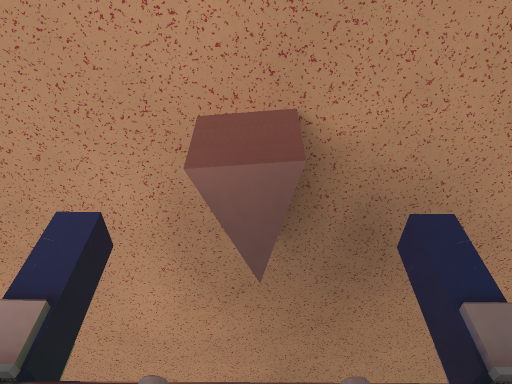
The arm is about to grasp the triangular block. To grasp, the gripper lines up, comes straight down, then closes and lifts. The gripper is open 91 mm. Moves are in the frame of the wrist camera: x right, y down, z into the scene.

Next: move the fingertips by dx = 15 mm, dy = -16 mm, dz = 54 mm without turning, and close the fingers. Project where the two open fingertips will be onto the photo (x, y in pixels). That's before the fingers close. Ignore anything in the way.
[188, 180] and [385, 181]

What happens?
It's held firmly, and lifts cleanly.

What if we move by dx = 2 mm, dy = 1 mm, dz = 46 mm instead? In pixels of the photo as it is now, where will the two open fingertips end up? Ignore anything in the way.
[155, 218] and [362, 219]

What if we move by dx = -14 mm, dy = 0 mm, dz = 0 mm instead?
[64, 226] and [357, 228]

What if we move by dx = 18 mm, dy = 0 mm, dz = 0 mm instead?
[166, 226] and [458, 228]

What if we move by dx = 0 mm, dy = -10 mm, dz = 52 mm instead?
[155, 194] and [355, 195]

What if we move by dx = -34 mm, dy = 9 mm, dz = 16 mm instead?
[33, 247] and [289, 249]

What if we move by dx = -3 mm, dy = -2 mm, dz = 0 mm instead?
[98, 220] and [390, 222]
